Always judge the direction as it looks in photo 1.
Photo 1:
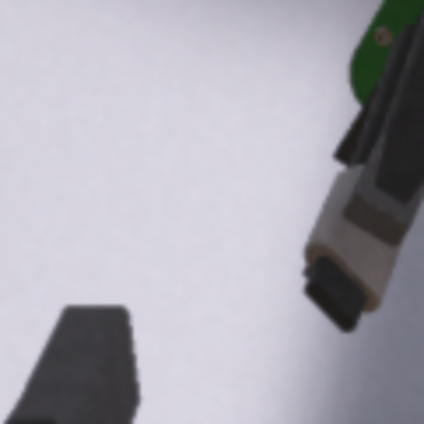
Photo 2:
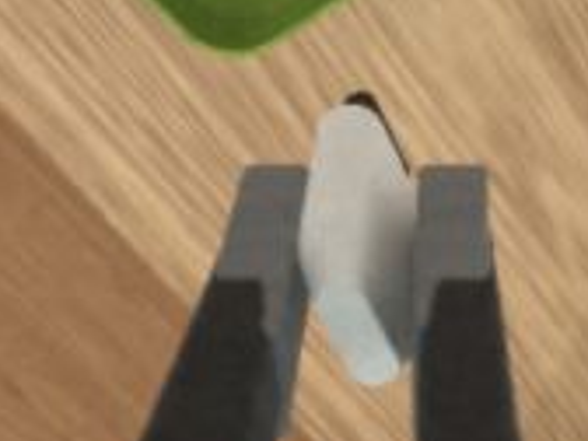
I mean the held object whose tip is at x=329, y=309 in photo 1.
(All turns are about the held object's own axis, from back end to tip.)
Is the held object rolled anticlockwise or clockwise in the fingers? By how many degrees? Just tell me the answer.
clockwise, 22 degrees
